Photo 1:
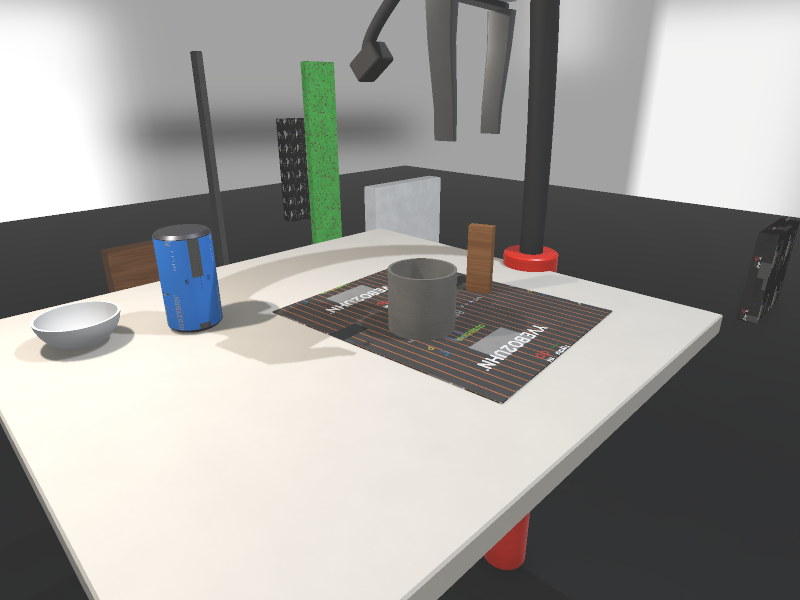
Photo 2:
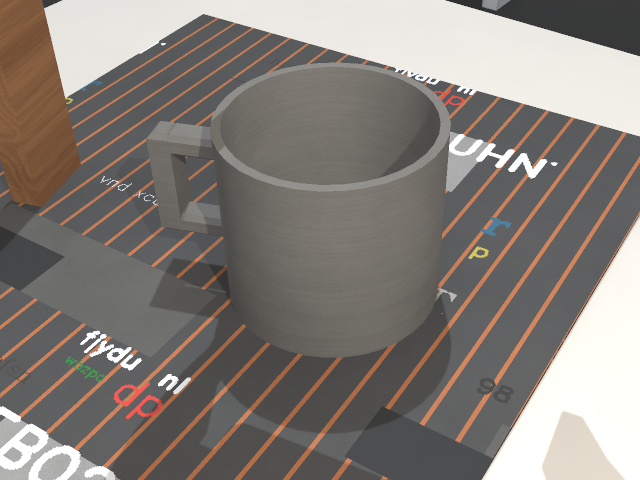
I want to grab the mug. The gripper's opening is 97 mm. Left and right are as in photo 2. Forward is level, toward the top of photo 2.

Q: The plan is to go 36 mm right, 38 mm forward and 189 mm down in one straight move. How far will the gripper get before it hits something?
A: All the way
